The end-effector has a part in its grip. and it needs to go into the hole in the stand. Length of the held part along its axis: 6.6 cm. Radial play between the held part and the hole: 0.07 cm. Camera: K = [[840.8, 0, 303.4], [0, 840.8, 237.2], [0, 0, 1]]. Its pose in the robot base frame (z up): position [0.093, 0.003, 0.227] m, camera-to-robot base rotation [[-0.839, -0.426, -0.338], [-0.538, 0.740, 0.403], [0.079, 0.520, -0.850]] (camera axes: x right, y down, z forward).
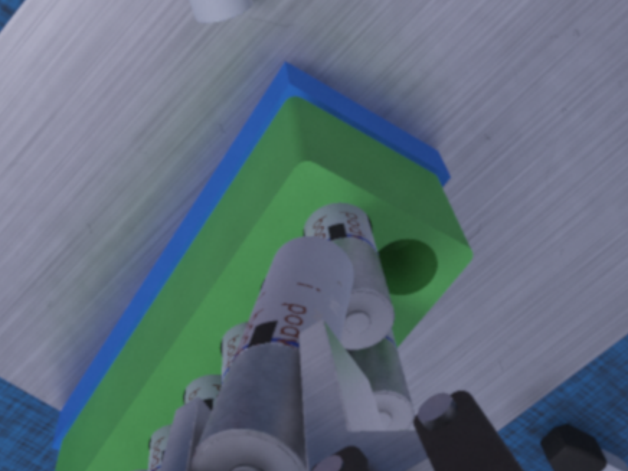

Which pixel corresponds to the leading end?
[312, 272]

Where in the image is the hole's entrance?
[404, 267]

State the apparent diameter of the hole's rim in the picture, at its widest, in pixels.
68

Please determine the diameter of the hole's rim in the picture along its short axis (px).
55

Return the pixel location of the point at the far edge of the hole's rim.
[410, 294]

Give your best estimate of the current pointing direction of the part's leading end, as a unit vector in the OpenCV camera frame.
[0.16, -0.45, 0.88]

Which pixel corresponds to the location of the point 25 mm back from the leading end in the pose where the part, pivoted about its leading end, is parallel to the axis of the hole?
[324, 343]

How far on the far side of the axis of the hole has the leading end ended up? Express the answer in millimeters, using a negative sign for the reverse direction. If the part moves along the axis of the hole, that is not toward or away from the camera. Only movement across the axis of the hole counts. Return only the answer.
-38

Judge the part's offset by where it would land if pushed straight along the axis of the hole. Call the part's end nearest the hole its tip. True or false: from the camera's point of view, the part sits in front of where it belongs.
True

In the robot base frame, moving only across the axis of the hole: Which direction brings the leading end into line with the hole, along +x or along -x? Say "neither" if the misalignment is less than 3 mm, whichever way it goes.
-x

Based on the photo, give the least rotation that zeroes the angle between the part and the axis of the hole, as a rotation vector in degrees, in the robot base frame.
[3, -14, 0]

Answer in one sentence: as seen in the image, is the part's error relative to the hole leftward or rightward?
Its error is leftward.

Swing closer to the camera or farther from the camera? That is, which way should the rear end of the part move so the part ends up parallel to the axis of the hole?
Farther

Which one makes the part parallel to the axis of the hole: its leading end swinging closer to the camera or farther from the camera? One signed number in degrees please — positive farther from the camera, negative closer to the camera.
-8

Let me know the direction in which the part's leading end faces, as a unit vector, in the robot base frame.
[-0.24, -0.06, -0.97]

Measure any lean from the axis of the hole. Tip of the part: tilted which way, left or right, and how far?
12° to the right

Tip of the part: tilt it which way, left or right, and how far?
12° to the left

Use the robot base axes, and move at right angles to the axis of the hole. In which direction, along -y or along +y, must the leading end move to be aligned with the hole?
+y

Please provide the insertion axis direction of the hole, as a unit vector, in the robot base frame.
[0.00, 0.00, -1.00]
